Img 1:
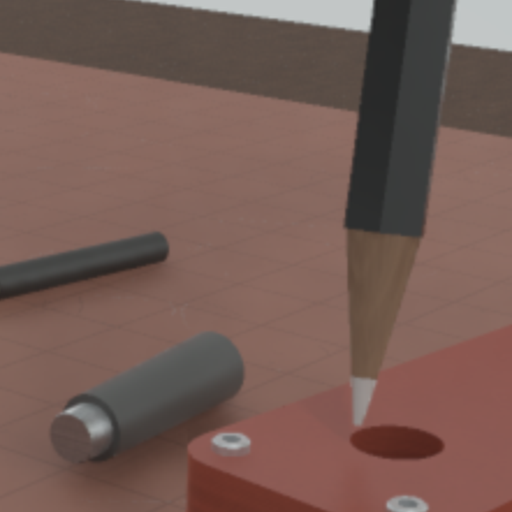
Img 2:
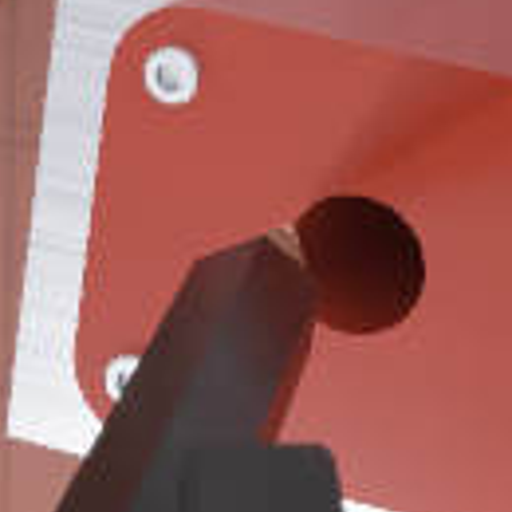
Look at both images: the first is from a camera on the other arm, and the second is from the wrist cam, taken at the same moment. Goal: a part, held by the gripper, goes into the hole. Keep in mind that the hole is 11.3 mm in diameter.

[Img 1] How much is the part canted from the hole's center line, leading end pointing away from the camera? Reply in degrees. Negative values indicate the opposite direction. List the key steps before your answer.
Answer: If it were straight, the part would be seen about 69° from end-on
It's seen about 82° from end-on
Its rear end leans 82 - 69 = 13° away from the camera, so its leading end points toward the camera
Answer: -13
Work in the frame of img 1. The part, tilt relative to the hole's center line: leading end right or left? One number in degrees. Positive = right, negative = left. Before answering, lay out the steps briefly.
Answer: Leading end at (357, 424)
30 mm back along its center line: (393, 166)
If it were straight, that would be at (376, 171)
The difference has a component of 16.1 px right
At about 8.93 px/mm, that's 16.1 / 8.93 = 1.8 mm
Its rear end leans asin(1.8 / 30) = 3° that way, so its leading end points left
Answer: -3
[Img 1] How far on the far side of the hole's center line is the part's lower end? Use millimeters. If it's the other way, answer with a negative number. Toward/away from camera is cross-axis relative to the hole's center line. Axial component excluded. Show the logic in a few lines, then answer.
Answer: Img 1: leading end at (357, 424), hole at (396, 442)
Img 2: leading end at (287, 231), hole at (354, 265)
Let g be the gap along the axis, d the offset away from img 1's camera, and s the offset to the right in img 1
s ≈ -4.8 mm
In img 1 it looks 1.7 mm out along the axis: 0.93 g + 0.36 d = 1.7
In img 2 it looks 2.1 mm out along the axis: 0.41 g - 0.87 d + 0.26 s = 2.1
Solving: g = 2.8 mm, d = -2.5 mm
Answer: -2.5
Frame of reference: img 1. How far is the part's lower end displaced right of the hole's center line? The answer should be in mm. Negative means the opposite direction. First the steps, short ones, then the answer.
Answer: Leading end at (357, 424), hole at (396, 442)
Gap along the axis ≈ 2.8 mm
Pushed straight in, it lands at (356, 447)
Its miss has a component of 40.5 px left
Scale that way ≈ 8.48 px/mm
Offset = 40.5 / 8.48 = 4.8 mm
Answer: -4.8
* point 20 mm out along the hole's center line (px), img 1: (410, 280)
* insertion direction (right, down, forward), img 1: [-0.03, 0.92, 0.39]
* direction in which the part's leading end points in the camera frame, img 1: [-0.12, 0.98, 0.18]
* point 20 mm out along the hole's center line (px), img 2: (267, 341)
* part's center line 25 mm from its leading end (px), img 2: (249, 314)
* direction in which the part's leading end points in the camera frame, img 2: [0.18, -0.26, 0.95]
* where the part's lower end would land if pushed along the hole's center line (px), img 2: (299, 221)
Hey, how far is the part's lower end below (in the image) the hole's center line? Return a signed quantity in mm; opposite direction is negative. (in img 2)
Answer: -2.9
